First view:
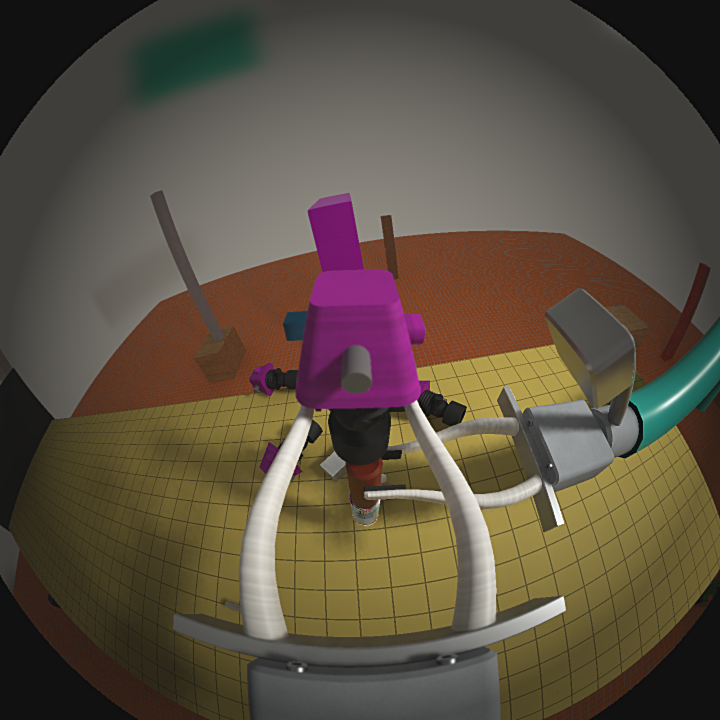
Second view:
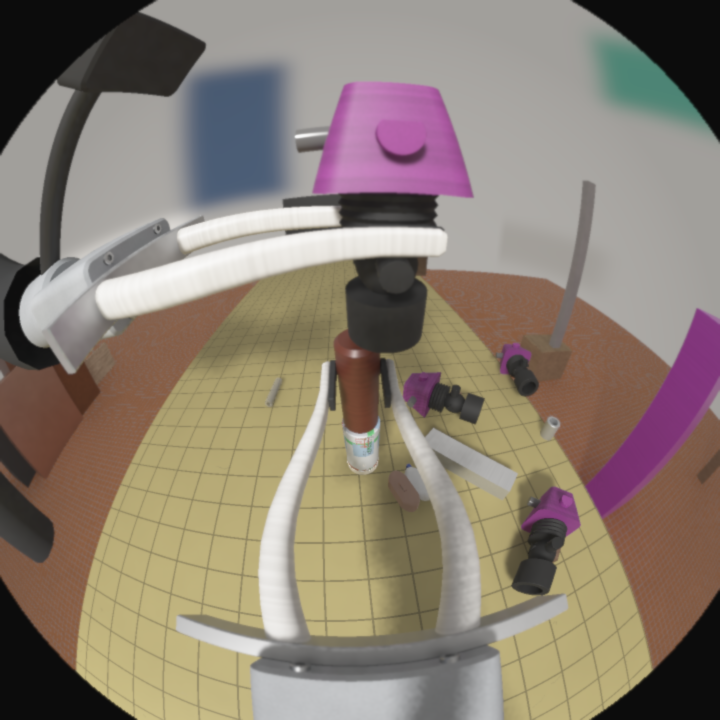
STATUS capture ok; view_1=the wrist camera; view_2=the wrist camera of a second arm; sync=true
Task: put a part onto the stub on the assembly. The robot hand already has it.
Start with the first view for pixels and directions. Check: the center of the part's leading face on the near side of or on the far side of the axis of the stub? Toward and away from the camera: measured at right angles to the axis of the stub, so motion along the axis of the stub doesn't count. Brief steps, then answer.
The first view: leading end at (360, 440), stub at (364, 461)
The second view: leading end at (385, 330), stub at (356, 338)
Let g be the gap along the axis, d the offset away from the first view's camera, and s the offset to the right in the first view
s ≈ -1.6 mm
In the first view it looks 11.8 mm out along the axis: 0.44 g + 0.9 d + 0.01 s = 11.8
In the second view it looks 2.8 mm out along the axis: 0.8 g - 0.61 s = 2.8
Solving: g = 2.3 mm, d = 12.0 mm
Answer: far side
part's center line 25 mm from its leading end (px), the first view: (359, 413)
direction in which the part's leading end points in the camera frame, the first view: [0.01, 0.73, 0.68]
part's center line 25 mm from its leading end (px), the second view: (386, 275)
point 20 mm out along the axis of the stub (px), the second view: (354, 295)
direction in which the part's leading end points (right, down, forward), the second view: [0.02, 0.73, 0.69]
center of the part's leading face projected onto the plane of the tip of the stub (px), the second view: (384, 334)
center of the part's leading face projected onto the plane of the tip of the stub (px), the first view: (360, 442)
